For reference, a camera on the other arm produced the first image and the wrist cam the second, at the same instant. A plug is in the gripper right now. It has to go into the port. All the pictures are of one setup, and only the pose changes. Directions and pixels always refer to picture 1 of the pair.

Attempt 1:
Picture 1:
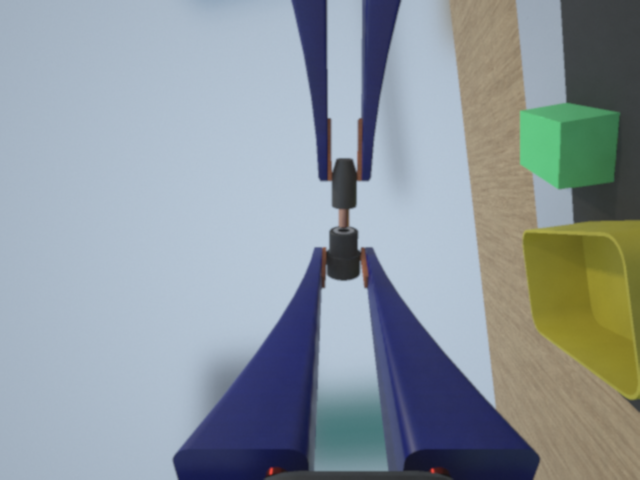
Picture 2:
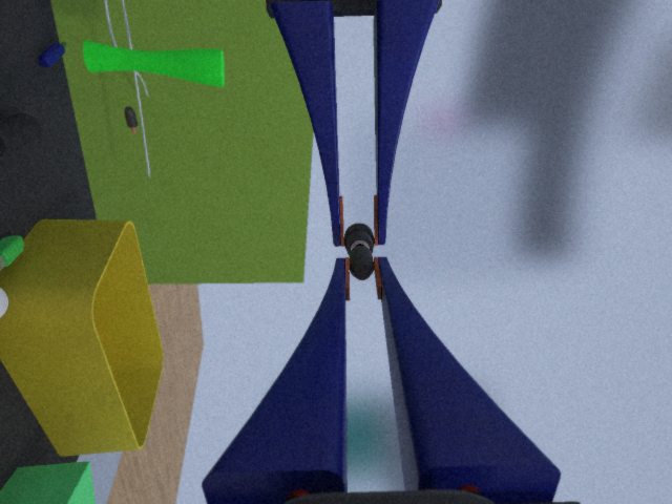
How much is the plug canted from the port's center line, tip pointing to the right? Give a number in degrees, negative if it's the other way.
0
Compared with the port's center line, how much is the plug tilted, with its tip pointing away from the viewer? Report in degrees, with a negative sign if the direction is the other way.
0
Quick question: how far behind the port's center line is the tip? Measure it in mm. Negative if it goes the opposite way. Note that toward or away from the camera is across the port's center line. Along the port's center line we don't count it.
0.0
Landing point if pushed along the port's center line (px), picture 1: (343, 230)
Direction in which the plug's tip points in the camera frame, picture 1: [0.00, 0.93, 0.36]

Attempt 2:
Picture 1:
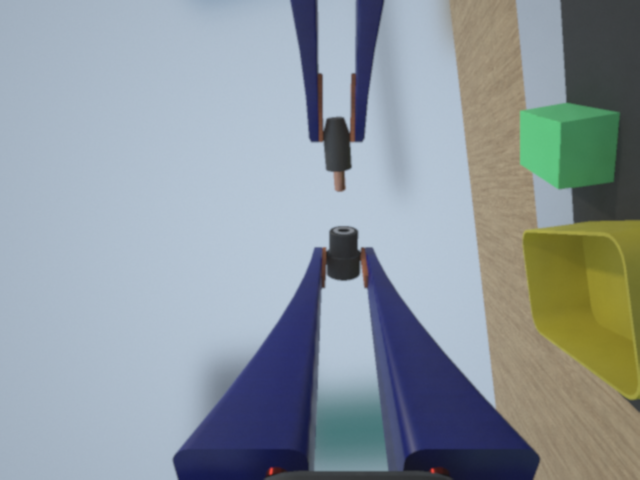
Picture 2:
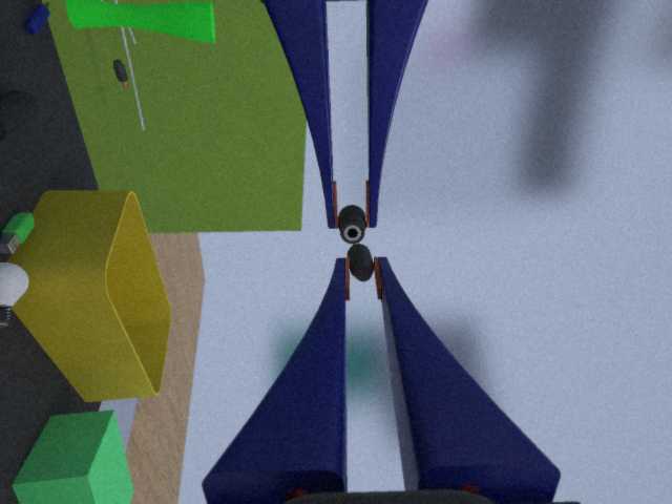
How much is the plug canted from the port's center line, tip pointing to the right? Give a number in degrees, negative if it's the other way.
4
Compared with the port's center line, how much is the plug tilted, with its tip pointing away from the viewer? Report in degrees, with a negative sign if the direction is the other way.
4
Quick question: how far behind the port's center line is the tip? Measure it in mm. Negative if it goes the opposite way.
-1.5
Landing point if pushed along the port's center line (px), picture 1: (340, 231)
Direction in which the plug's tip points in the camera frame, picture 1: [0.07, 0.90, 0.42]

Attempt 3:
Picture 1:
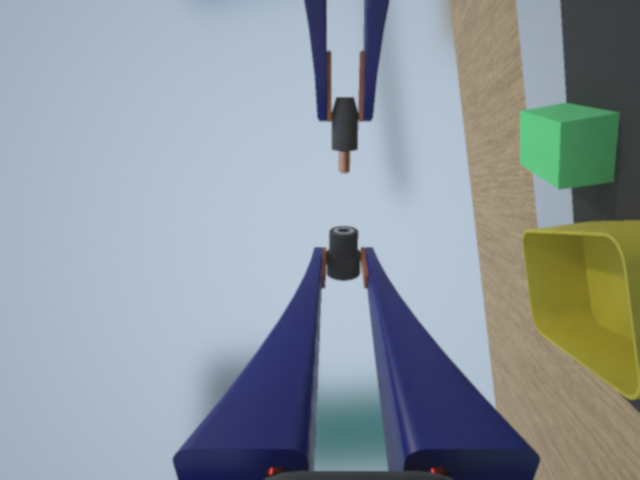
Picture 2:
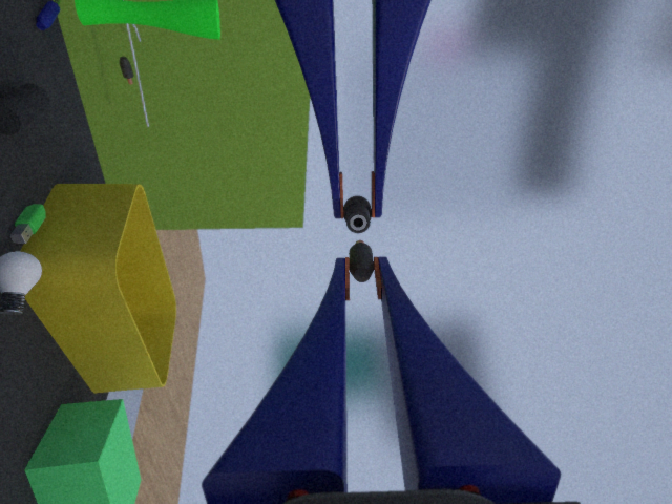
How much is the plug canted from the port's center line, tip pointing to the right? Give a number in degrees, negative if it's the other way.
0
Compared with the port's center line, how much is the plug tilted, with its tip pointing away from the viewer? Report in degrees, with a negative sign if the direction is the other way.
0
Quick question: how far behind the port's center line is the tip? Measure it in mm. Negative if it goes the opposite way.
0.0
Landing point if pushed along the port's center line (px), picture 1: (343, 230)
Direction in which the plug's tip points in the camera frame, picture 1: [0.00, 0.93, 0.37]
